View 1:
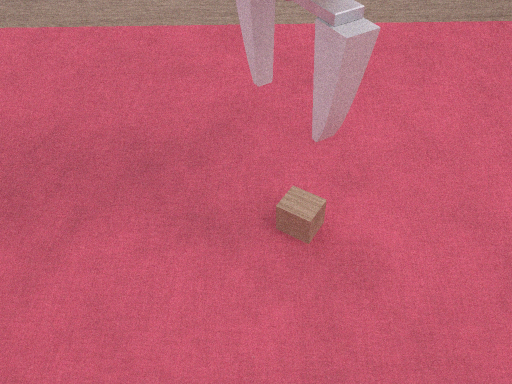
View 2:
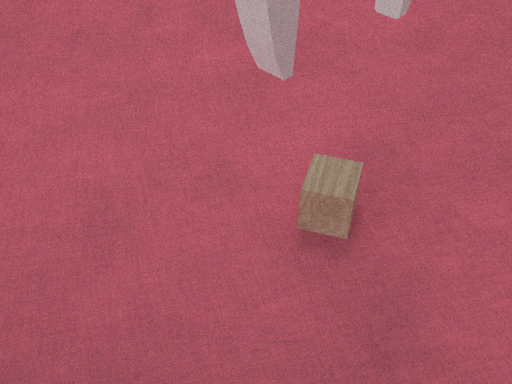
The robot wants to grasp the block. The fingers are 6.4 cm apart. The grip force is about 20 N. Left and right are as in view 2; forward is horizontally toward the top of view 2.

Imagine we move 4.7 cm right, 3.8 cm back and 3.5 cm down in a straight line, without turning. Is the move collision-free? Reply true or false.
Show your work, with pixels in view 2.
Path of the gripper's tip: [337, 41] to [465, 179]
Height above the table: 10.1 cm to 6.6 cm
Nothing is in the way.
Answer: true
